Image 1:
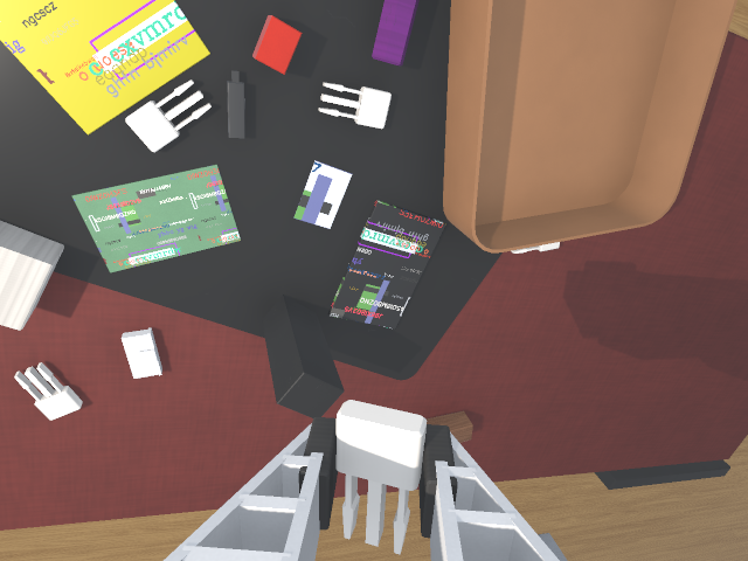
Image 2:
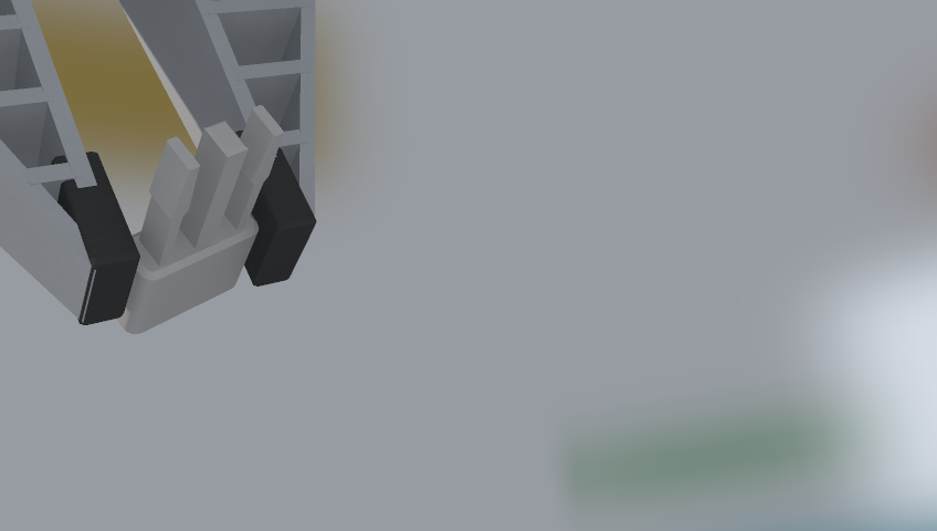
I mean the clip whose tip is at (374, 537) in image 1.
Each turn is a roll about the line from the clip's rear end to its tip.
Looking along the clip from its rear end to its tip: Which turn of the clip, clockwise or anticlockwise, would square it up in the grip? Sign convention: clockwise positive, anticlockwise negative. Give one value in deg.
-14
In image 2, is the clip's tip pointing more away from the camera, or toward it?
toward
